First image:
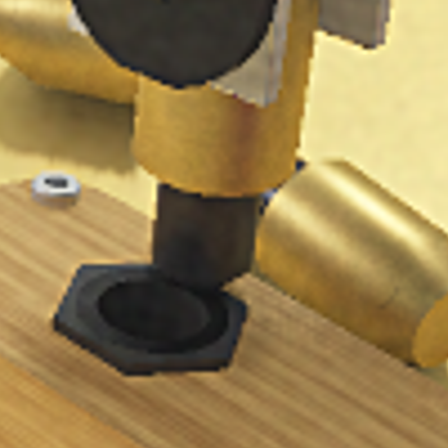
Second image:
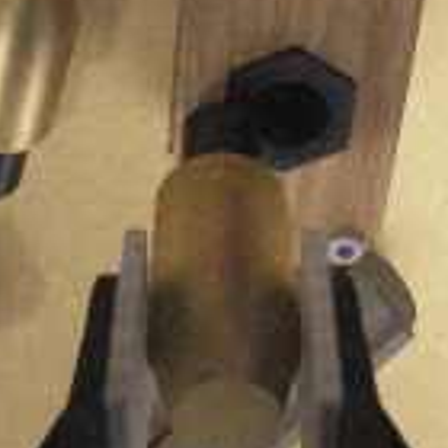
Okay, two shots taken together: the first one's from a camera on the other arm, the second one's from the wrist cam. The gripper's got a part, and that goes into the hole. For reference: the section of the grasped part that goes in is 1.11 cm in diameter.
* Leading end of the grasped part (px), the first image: (199, 269)
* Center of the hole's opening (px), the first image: (152, 310)
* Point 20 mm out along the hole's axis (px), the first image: (178, 140)
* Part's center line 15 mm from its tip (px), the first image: (215, 146)
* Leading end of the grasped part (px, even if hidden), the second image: (219, 123)
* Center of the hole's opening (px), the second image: (288, 114)
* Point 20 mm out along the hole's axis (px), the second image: (301, 233)
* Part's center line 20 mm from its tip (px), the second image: (222, 246)
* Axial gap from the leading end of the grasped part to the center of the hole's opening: 0 mm
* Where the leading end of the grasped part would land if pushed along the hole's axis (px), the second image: (219, 122)
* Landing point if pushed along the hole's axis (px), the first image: (199, 271)

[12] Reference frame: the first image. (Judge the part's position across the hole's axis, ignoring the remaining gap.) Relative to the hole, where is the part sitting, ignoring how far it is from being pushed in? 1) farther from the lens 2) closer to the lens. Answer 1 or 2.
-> 1

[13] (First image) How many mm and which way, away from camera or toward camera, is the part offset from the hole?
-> 9 mm away from the camera.
